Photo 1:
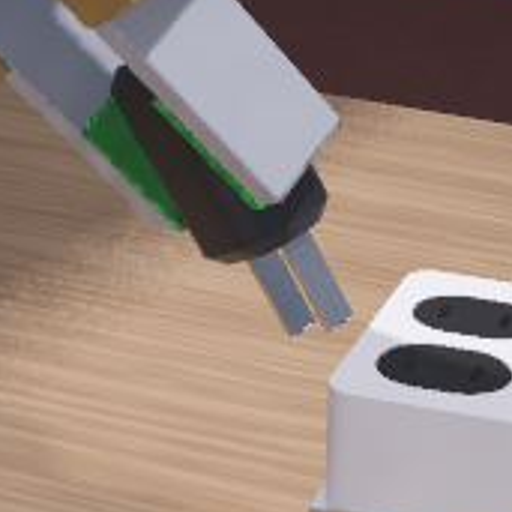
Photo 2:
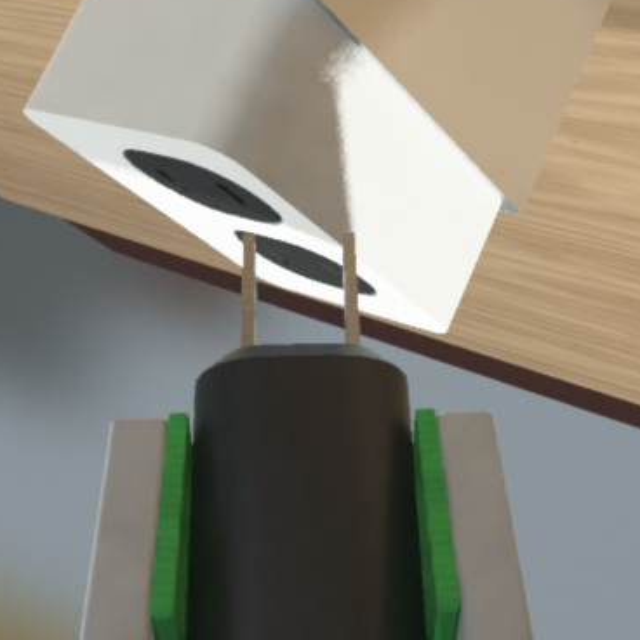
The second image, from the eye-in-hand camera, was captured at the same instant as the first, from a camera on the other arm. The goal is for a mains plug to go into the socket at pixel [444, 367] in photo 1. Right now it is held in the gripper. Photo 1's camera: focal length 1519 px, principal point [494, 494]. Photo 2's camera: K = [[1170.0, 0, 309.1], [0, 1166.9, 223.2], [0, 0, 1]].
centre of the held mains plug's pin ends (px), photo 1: [321, 327]
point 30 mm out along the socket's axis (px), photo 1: [456, 214]
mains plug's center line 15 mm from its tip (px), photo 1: [282, 256]
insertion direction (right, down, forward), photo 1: [-0.09, 0.87, 0.48]
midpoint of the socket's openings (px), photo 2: [202, 187]
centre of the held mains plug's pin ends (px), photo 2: [299, 243]
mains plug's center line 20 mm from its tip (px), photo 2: [301, 385]
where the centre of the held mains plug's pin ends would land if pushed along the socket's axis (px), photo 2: [315, 209]
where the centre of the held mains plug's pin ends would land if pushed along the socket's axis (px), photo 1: [320, 352]
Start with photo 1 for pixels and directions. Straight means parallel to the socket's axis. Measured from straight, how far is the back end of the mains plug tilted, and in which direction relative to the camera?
7°, away from the camera
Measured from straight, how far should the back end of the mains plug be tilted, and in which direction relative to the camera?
7°, toward the camera
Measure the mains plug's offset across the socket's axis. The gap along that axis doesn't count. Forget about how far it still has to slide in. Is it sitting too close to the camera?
No
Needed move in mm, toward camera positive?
3.6 mm
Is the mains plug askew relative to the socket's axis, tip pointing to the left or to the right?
right
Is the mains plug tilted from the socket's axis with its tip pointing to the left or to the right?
right
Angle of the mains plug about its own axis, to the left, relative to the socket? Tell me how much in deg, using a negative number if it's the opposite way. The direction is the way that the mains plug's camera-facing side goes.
32
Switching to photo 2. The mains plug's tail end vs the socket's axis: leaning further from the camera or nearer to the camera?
nearer
